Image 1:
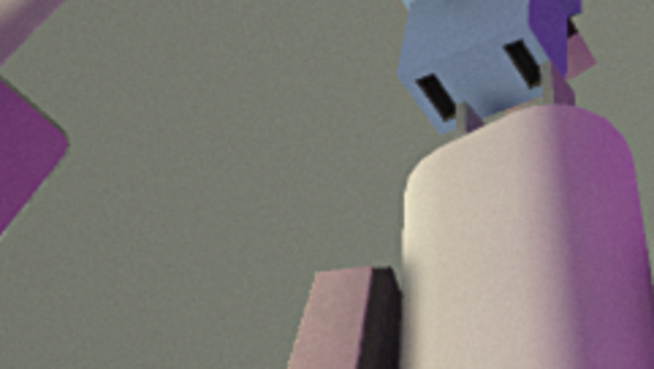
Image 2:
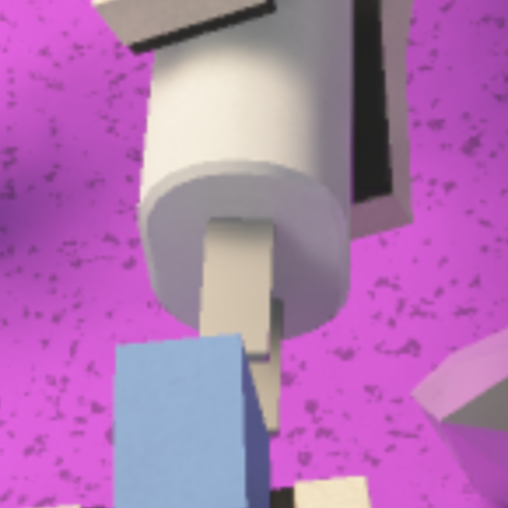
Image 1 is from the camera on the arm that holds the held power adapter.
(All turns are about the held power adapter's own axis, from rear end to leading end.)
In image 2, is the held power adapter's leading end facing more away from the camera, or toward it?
toward

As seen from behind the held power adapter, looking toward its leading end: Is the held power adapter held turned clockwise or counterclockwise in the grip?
counterclockwise

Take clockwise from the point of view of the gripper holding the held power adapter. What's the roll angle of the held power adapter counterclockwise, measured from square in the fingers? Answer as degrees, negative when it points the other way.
21
